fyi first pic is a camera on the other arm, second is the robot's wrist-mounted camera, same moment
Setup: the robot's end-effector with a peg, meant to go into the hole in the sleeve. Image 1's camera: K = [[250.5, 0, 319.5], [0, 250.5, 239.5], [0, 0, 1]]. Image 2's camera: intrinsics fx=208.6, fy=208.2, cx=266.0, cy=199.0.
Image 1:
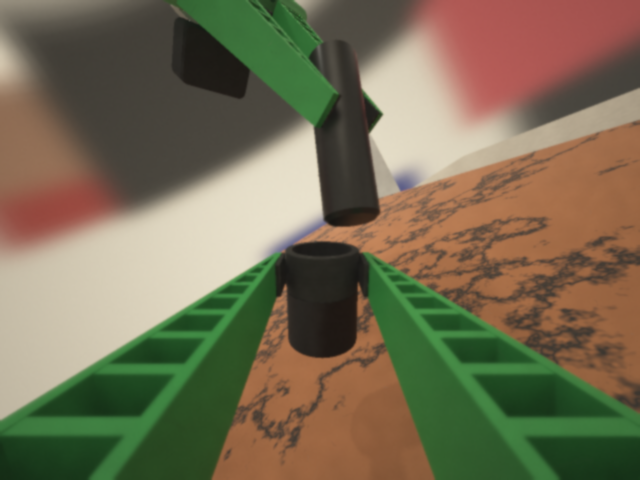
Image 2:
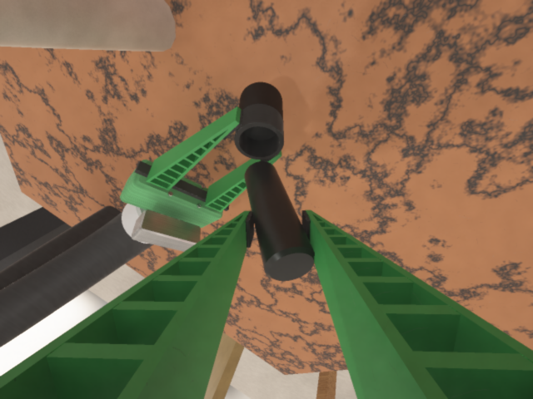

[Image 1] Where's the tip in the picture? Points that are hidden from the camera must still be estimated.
[352, 220]

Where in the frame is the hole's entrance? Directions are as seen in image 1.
[321, 248]

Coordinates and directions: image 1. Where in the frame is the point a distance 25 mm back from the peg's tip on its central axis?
[345, 170]

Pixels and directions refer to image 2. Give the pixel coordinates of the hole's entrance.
[259, 143]

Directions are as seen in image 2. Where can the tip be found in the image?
[260, 174]

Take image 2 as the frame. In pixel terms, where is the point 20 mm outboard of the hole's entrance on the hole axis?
[258, 162]

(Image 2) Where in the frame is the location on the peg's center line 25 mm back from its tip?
[266, 192]

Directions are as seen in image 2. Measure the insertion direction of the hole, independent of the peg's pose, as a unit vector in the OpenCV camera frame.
[0.02, -0.85, 0.52]

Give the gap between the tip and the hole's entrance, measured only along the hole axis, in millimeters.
16.0 mm

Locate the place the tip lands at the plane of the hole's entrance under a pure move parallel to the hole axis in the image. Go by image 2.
[260, 159]

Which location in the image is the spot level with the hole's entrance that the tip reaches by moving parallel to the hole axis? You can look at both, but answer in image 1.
[351, 254]

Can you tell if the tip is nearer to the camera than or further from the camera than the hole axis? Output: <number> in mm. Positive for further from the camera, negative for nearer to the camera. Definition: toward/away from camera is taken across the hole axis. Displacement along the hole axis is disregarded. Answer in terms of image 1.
-11.6

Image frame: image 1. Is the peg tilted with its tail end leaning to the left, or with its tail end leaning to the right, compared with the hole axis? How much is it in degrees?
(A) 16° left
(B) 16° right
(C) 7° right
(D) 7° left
D

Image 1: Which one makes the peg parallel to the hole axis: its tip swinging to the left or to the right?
Left

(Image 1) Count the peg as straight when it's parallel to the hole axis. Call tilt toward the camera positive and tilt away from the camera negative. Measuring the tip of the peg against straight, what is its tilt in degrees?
+23°

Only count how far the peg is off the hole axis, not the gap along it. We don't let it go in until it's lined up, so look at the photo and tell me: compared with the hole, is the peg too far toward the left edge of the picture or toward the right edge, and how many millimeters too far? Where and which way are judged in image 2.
Toward the right edge, 1.9 mm

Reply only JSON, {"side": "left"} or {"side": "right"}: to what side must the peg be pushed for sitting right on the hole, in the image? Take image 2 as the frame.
{"side": "left"}
